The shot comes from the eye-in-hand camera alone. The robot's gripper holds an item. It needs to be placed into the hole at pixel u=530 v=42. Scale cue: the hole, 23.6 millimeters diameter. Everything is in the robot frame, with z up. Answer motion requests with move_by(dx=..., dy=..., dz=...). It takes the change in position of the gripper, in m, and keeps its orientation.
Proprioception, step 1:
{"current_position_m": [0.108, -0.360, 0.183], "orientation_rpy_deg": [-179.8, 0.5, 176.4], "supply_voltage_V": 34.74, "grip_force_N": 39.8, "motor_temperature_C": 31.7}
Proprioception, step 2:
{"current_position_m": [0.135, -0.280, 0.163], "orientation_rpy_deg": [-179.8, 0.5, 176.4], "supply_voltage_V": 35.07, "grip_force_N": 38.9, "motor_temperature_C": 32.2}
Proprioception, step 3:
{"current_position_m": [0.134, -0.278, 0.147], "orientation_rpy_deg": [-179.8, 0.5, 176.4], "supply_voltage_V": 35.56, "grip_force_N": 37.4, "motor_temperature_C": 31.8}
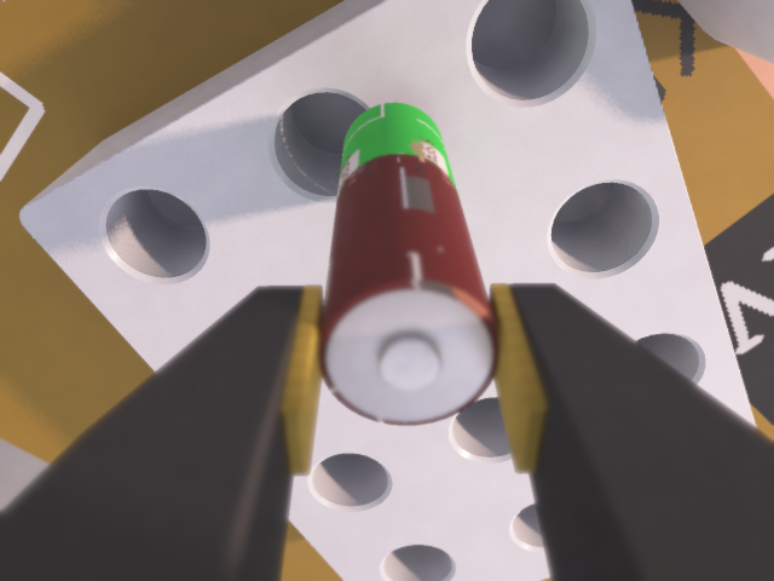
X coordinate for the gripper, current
0.134 m
